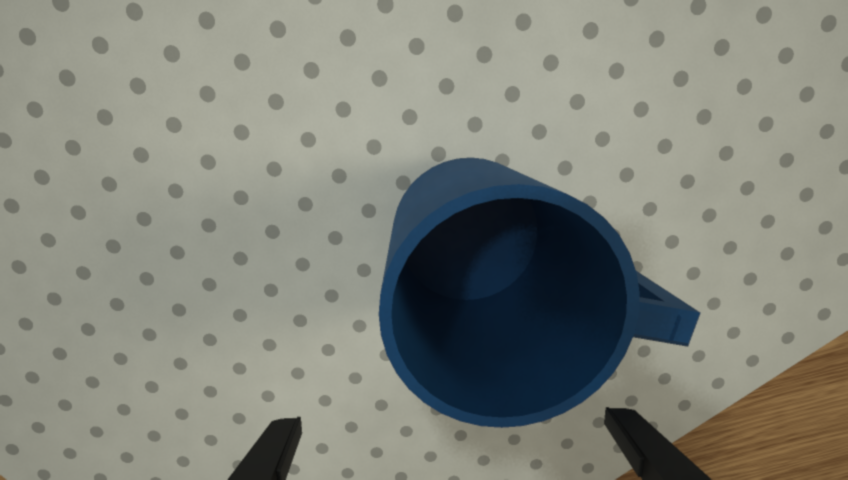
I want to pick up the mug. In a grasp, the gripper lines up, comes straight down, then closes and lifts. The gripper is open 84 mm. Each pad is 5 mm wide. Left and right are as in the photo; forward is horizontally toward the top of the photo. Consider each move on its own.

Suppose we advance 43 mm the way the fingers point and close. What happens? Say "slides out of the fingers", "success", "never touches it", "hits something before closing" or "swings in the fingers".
slides out of the fingers

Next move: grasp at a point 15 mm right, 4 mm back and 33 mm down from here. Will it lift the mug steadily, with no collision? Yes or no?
No

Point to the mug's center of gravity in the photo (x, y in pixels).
[496, 261]

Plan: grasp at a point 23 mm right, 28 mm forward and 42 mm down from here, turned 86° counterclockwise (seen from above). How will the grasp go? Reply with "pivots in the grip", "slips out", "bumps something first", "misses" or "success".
success

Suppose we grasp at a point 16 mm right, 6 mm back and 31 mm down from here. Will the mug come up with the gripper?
No.

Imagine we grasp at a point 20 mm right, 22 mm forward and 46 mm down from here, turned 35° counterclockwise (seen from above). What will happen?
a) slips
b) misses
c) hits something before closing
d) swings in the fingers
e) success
e

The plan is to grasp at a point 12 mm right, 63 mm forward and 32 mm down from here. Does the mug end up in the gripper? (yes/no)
no

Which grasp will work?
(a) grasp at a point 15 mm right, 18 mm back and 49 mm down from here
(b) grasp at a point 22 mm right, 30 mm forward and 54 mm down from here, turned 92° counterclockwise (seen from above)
(b)

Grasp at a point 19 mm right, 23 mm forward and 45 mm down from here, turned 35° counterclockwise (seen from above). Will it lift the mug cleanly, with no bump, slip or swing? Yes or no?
Yes

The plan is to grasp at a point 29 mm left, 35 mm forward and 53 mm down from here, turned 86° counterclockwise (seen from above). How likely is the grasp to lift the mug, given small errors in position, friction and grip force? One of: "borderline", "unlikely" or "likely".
unlikely

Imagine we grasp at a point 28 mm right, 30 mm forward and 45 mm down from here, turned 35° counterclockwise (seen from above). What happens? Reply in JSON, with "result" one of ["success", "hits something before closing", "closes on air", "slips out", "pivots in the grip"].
{"result": "hits something before closing"}
